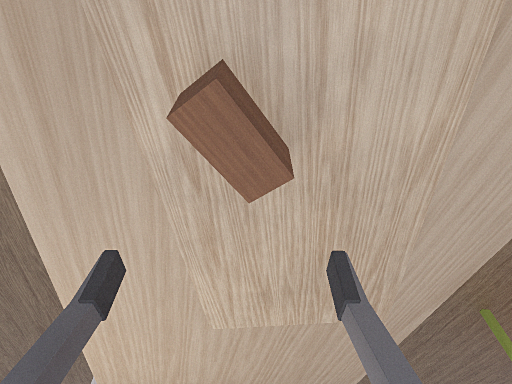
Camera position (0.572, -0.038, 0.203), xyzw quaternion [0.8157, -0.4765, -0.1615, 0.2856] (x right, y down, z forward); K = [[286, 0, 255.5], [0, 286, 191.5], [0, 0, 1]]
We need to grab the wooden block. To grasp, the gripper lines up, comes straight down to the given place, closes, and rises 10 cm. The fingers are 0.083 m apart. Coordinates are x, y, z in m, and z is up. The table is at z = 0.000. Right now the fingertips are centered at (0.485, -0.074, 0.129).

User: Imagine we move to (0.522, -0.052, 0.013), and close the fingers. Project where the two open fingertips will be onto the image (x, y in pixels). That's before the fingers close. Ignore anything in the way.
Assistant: (168, 67) and (299, 69)

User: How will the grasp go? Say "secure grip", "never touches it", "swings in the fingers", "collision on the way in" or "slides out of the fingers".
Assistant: slides out of the fingers
